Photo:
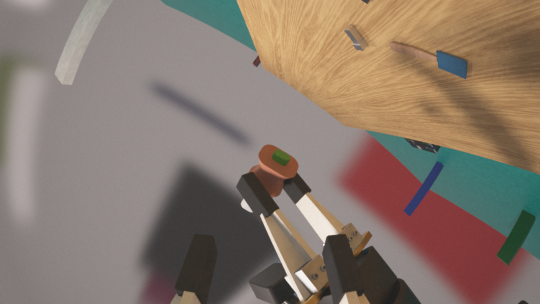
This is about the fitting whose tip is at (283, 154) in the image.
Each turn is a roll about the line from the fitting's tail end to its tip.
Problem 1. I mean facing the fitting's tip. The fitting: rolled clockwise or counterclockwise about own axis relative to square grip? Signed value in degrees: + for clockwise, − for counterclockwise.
-31
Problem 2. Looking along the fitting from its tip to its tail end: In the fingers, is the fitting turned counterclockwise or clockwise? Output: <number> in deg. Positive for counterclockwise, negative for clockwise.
31
